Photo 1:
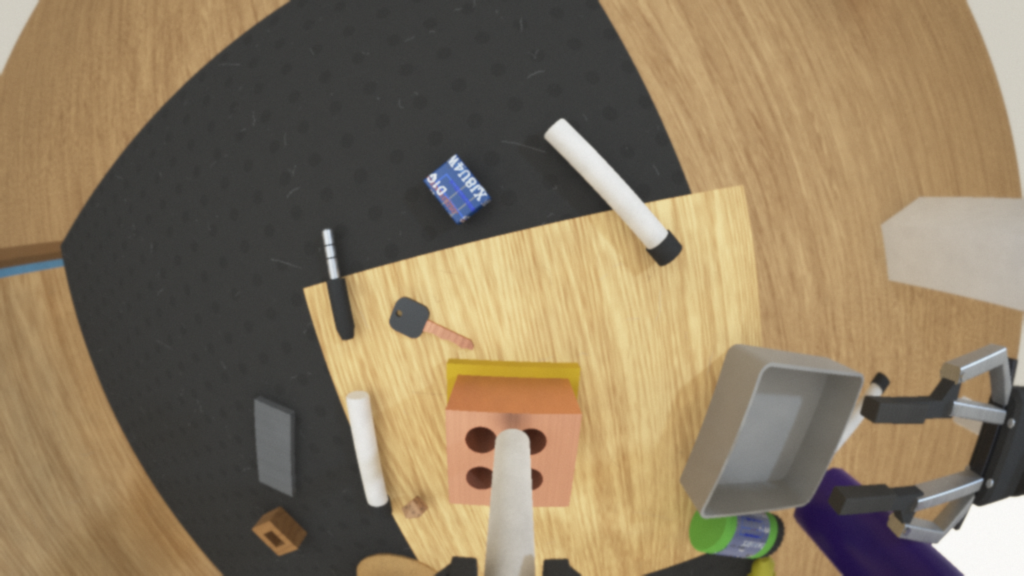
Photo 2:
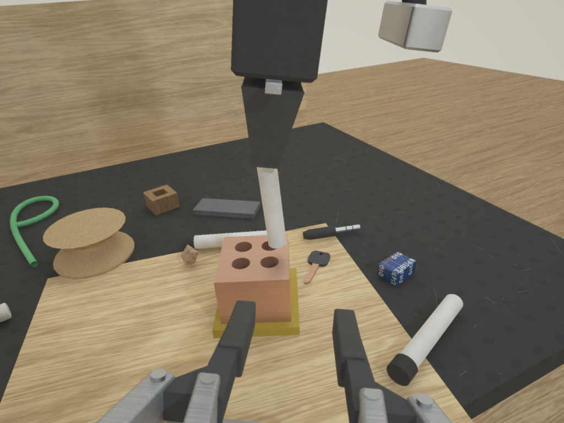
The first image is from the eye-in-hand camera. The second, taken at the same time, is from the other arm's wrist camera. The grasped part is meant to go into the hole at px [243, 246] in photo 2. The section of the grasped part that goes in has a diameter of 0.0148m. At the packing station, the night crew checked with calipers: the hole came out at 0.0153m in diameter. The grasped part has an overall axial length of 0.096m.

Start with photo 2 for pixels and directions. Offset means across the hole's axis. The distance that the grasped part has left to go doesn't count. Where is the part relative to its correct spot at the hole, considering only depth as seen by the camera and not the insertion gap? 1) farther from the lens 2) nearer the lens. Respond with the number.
2

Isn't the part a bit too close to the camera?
Yes

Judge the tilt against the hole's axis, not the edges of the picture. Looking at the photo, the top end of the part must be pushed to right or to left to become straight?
right

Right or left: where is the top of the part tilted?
left

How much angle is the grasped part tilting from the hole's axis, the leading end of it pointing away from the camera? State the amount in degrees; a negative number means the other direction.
-1
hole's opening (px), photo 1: (481, 478)
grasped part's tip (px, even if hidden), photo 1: (512, 441)
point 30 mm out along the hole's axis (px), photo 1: (476, 518)
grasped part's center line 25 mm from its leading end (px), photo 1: (511, 477)
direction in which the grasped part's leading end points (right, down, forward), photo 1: [0.01, -0.21, 0.98]
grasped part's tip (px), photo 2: (277, 244)
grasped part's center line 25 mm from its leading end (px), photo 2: (274, 217)
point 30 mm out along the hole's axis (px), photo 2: (239, 217)
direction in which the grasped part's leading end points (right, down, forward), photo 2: [0.11, 0.87, 0.49]
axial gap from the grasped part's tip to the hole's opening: 11 mm
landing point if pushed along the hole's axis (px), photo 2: (278, 255)
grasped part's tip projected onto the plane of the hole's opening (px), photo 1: (512, 428)

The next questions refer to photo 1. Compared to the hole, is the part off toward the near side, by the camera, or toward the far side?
Toward the near side, 31 mm.

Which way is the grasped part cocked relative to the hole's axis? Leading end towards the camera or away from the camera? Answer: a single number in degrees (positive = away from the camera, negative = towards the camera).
-3
